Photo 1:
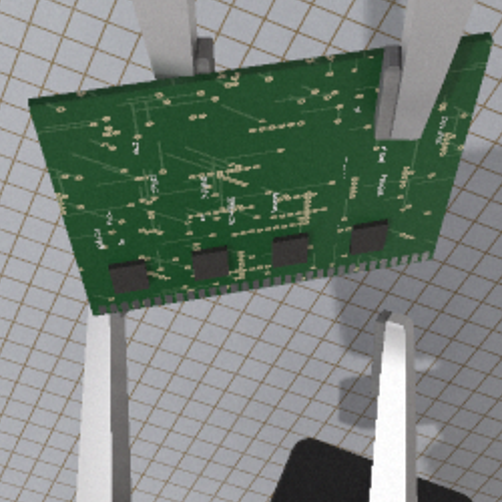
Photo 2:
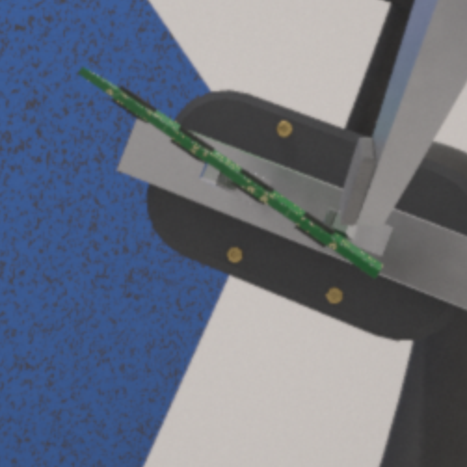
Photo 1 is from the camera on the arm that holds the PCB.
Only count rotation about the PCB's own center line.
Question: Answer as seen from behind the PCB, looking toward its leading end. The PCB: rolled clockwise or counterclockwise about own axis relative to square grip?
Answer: counterclockwise
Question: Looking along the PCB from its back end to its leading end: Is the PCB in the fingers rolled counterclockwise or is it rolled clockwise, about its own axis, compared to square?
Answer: counterclockwise
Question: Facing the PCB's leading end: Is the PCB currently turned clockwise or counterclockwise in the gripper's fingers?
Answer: clockwise
